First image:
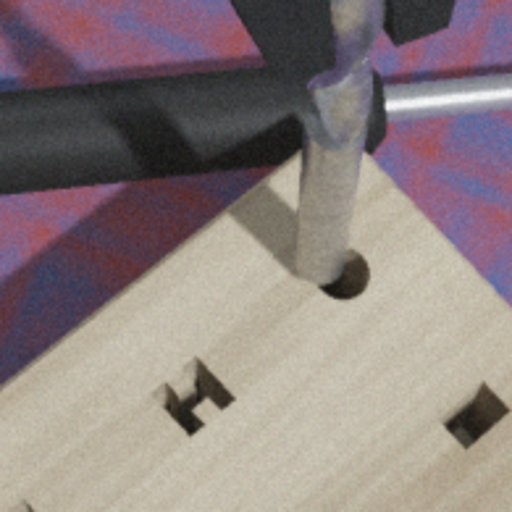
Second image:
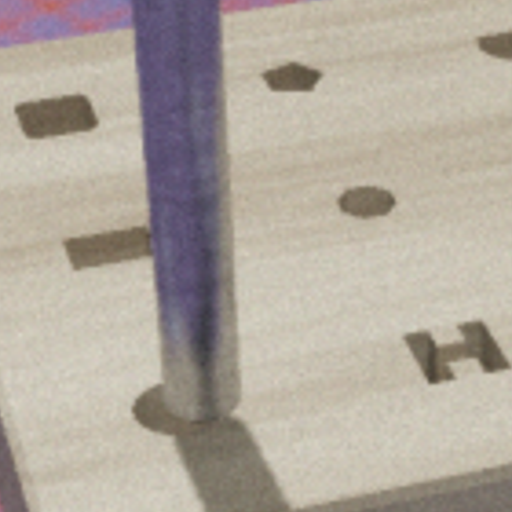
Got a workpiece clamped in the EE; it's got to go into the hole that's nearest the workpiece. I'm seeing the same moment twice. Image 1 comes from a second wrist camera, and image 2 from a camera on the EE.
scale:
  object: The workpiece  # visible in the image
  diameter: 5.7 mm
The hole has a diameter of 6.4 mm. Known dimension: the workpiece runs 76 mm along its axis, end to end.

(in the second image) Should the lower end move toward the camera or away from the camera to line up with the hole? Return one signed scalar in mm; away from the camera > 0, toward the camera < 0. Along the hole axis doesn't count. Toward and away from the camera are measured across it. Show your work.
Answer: The second image: lower end at [203, 402], hole at [175, 407]
The first image: lower end at [319, 262], hole at [342, 273]
Let g be the gap along the axis, d the offset away from the second image's camera, and s the offset to the right in the second image
s ≈ 2.0 mm
In the second image it looks 0.2 mm out along the axis: 0.78 g + 0.62 d - 0.01 s = 0.2
In the first image it looks 0.8 mm out along the axis: 0.37 g - 0.72 d - 0.58 s = 0.8
Solving: g = 1.7 mm, d = -1.8 mm
So: +1.8
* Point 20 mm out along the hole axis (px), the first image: [353, 198]
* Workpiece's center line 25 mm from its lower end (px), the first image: [330, 163]
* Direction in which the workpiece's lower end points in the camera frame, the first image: [-0.16, 0.18, 0.97]
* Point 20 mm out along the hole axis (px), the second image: [157, 175]
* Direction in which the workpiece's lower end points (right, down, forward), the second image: [0.00, 0.77, 0.64]
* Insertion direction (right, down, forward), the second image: [0.00, 0.76, 0.65]
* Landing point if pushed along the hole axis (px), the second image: [204, 421]
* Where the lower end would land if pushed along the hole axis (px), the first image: [318, 268]

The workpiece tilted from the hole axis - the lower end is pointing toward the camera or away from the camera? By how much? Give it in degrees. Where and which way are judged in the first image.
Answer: 0°
